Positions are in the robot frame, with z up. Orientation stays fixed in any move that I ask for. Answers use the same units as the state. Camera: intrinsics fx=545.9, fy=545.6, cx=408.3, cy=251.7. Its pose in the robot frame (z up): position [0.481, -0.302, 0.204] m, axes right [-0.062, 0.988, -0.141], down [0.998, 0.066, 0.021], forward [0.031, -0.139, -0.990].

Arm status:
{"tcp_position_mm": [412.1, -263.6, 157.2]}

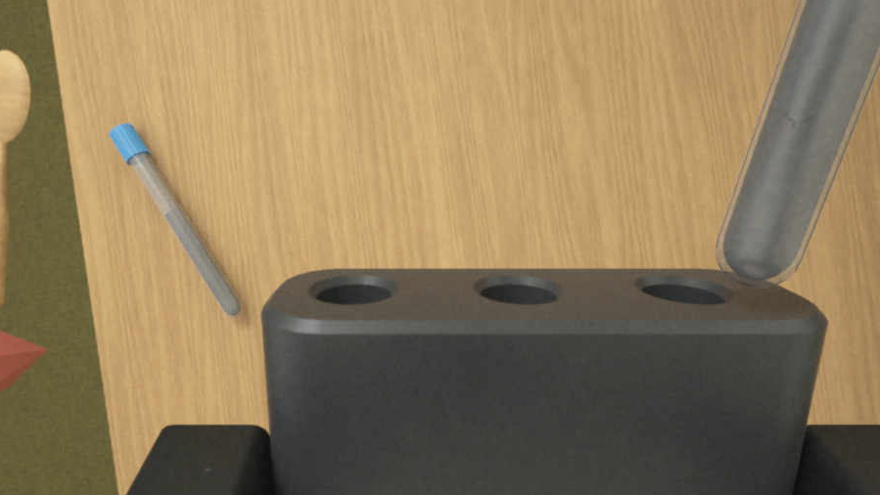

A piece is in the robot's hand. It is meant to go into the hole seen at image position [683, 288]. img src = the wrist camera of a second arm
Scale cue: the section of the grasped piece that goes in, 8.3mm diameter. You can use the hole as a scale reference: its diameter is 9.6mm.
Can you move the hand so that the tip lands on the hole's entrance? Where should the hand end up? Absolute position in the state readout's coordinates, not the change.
[413.5, -267.6, 149.9]
